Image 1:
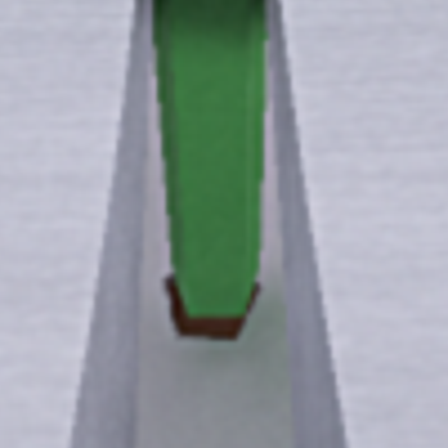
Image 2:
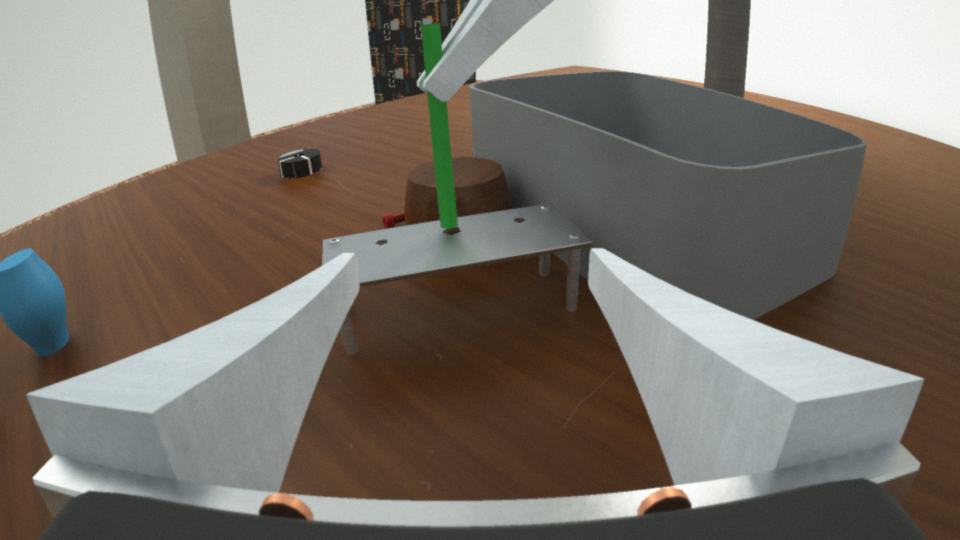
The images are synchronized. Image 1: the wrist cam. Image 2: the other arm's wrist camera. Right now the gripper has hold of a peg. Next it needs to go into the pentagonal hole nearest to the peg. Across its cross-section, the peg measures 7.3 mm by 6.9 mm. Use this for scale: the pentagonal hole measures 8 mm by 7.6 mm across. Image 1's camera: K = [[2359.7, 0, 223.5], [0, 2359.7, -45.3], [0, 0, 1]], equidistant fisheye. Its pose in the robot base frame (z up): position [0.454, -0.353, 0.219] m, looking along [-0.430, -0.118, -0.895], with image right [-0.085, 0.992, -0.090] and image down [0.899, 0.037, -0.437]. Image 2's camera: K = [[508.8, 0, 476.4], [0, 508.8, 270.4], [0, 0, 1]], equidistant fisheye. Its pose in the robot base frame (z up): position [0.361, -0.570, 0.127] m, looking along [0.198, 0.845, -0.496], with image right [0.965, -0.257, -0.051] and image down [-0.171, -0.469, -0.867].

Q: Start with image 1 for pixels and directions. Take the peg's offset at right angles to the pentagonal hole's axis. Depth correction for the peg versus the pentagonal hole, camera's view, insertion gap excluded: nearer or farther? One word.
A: nearer
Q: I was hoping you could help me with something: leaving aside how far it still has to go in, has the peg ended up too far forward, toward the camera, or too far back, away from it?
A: back
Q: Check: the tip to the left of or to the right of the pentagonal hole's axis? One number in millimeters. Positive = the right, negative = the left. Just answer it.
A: 1
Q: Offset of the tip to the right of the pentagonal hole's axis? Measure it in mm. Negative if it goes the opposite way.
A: 1
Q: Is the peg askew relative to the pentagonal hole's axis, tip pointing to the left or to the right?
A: left
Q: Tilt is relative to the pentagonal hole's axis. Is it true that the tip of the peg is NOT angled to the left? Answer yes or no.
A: no
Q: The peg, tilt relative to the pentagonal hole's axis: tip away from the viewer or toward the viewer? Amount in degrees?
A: away, 2 degrees
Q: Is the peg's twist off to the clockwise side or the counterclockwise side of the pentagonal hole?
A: counterclockwise
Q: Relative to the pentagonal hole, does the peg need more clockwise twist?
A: Yes.
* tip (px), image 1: [216, 279]
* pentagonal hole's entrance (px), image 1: [210, 298]
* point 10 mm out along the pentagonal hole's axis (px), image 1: [198, 259]
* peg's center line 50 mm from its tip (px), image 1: [210, 32]
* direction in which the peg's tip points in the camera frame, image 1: [0.00, 0.43, 0.90]
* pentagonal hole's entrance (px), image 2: [452, 230]
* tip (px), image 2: [449, 226]
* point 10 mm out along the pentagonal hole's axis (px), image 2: [450, 209]
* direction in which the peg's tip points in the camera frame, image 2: [0.07, 0.90, 0.42]
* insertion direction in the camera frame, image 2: [0.05, 0.87, 0.50]
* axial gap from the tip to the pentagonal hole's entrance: 2 mm
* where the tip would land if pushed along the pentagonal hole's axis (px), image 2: [449, 230]
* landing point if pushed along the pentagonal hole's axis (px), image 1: [218, 287]
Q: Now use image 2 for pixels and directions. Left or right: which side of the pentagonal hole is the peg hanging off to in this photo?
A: left
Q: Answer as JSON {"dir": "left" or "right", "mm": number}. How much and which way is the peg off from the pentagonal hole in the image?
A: {"dir": "left", "mm": 1}
